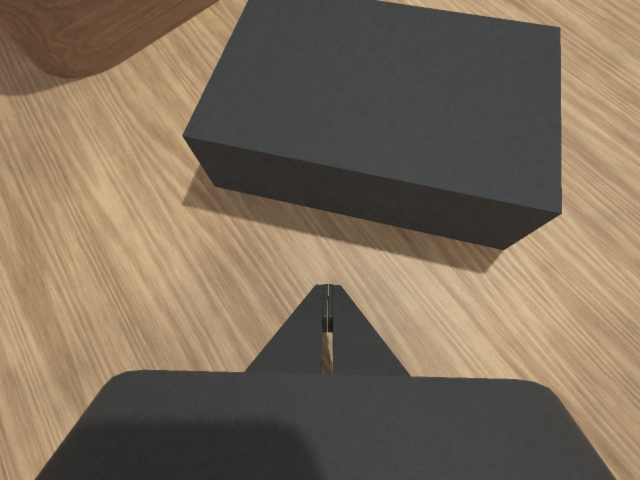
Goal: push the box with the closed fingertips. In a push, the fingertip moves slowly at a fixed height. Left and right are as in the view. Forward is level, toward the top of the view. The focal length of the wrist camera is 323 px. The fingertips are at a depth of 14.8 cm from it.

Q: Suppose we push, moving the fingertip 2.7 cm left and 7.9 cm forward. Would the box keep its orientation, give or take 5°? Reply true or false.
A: false

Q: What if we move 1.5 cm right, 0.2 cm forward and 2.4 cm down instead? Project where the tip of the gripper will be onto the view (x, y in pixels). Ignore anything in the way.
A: (355, 297)

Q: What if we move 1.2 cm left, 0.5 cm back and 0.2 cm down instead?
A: (301, 303)

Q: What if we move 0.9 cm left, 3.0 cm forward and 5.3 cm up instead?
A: (301, 170)
